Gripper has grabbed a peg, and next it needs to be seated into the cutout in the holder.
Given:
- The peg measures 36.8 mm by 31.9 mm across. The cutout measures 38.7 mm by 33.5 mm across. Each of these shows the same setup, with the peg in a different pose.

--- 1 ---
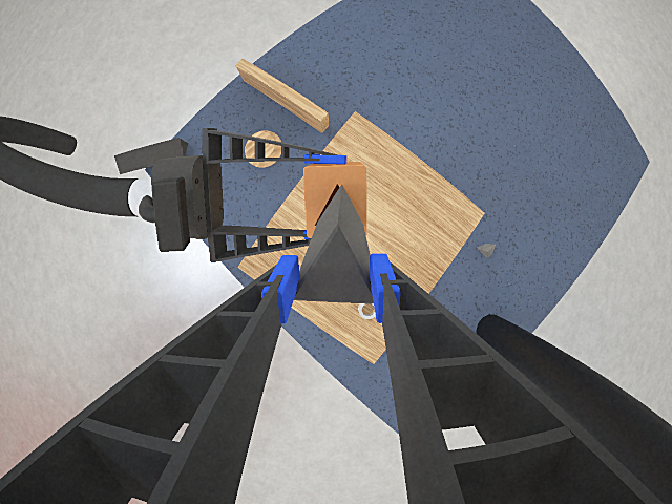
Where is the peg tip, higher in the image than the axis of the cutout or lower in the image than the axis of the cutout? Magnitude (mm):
higher, 1 mm

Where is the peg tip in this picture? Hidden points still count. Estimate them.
(340, 210)

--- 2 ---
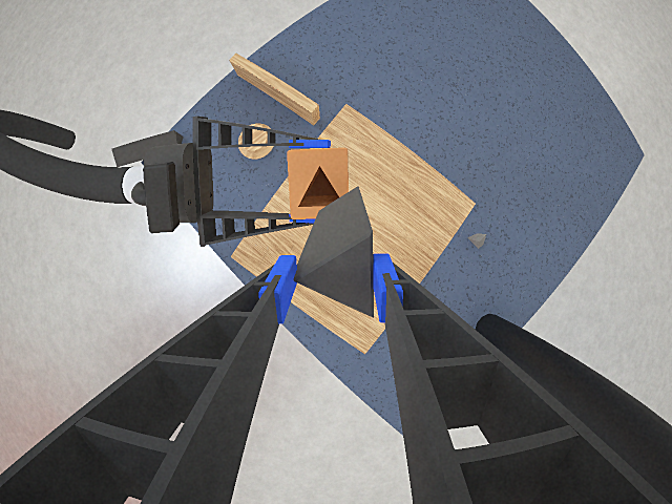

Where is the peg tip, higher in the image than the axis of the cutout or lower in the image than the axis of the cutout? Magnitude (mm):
lower, 11 mm

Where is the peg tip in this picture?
(345, 209)

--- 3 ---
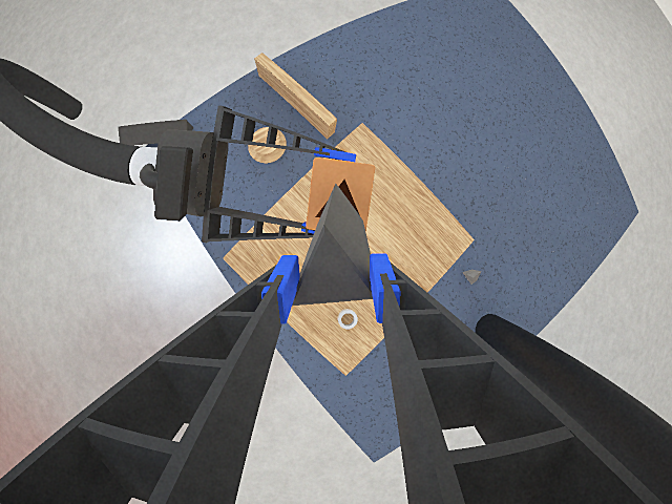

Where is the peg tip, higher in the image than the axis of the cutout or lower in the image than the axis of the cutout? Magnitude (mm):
lower, 2 mm

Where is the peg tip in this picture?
(338, 209)

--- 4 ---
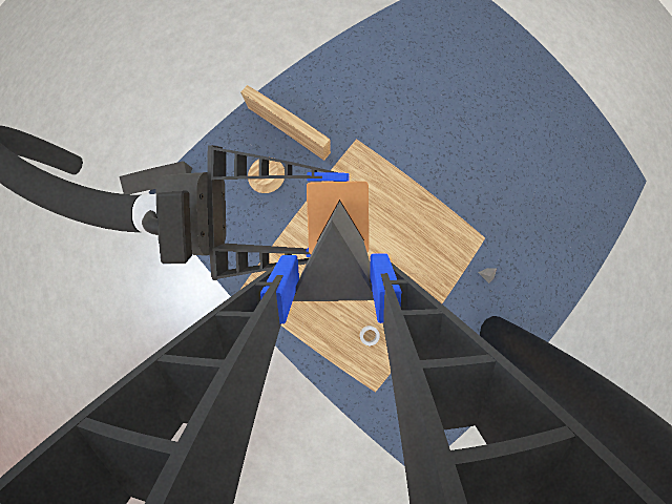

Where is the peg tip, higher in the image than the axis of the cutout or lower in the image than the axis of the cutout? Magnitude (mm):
0 mm

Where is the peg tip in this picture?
(340, 227)

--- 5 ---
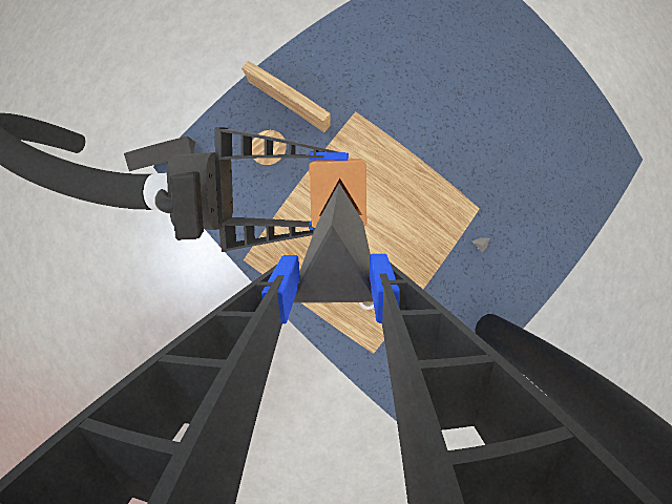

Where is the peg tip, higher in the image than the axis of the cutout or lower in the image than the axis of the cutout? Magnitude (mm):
0 mm

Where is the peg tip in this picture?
(339, 209)

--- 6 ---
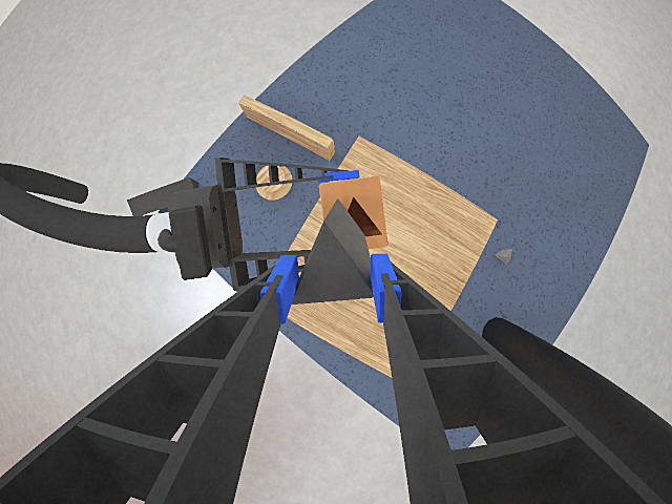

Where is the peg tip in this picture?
(340, 224)

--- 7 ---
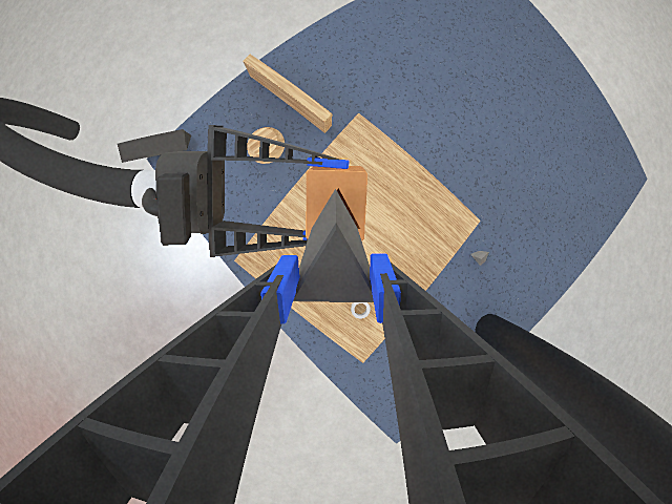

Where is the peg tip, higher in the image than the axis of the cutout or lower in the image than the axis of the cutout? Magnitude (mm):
higher, 2 mm

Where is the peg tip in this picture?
(335, 215)

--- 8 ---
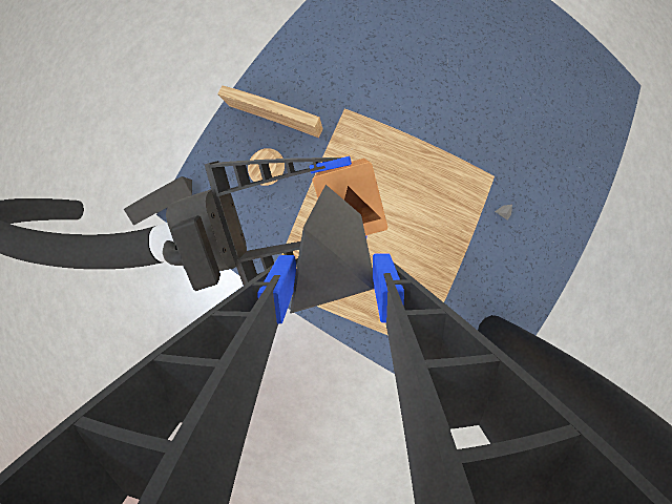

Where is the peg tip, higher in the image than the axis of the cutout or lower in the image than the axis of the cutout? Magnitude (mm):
higher, 3 mm

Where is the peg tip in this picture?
(334, 209)
